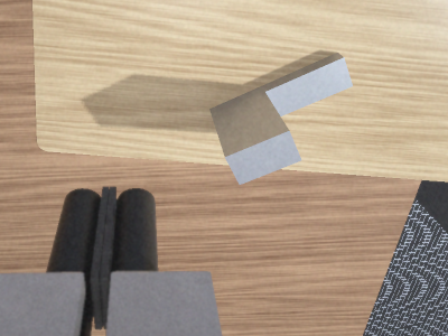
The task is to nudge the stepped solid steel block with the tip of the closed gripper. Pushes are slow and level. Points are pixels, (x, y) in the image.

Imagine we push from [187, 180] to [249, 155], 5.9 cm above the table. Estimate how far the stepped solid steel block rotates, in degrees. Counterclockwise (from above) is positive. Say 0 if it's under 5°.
0
